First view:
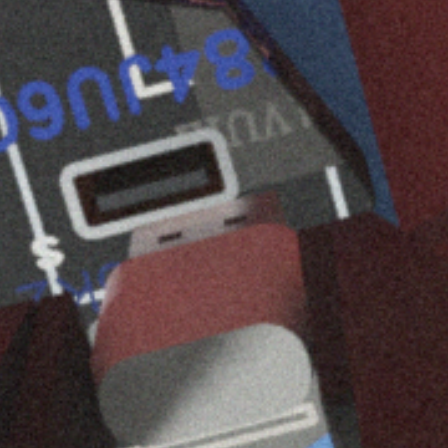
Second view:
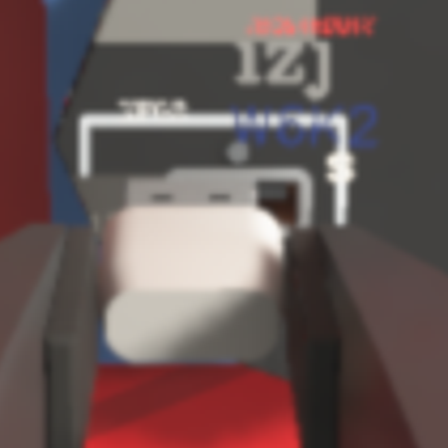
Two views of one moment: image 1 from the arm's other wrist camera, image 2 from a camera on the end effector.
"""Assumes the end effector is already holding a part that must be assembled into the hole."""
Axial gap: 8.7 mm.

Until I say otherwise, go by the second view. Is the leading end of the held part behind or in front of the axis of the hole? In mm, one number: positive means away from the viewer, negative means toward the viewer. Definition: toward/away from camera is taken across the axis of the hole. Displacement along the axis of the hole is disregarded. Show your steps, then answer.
The second view: tip at [189, 201], hole at [237, 202]
The first view: tip at [211, 233], hole at [149, 184]
Let g be the gap along the axis, d the offset away from the second view's camera, and s the offset to the right in the second view
s ≈ -4.6 mm
In the second view it looks -0.5 mm out along the axis: 0.28 g + 0.96 d + 0.04 s = -0.5
In the first view it looks 3.4 mm out along the axis: 0.32 g - 0.87 d + 0.38 s = 3.4
Solving: g = 8.5 mm, d = -2.8 mm
Final answer: -2.8
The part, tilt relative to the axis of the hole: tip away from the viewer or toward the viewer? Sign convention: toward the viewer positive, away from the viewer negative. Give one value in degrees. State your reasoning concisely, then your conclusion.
If it were straight, the part would be seen about 16° from end-on
It's seen about 18° from end-on
Its rear end leans 18 - 16 = 2° away from the viewer, so its tip points toward the viewer
Final answer: 2
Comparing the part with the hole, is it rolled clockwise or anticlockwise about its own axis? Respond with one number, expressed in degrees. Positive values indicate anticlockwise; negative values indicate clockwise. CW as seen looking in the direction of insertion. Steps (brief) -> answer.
Across its tip, its midline runs from [126, 201] to [253, 201]
Matched to the hole, that would run from [126, 201] to [253, 201]
So it's rolled about 0°
Final answer: 0
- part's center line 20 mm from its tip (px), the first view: [207, 321]
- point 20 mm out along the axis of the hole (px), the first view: [141, 269]
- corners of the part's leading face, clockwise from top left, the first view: [132, 225], [276, 188], [291, 240], [147, 277]
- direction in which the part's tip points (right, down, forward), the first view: [0.02, -0.18, 0.98]
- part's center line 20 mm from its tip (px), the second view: [191, 274]
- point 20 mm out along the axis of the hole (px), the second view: [243, 263]
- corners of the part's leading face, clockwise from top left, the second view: [126, 178], [253, 178], [252, 223], [126, 223]
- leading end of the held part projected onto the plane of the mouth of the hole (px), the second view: [189, 177]
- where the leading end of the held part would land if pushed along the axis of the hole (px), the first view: [211, 198]
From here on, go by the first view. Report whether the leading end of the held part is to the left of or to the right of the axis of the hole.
right
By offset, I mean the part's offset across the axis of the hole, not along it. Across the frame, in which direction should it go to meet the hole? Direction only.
left
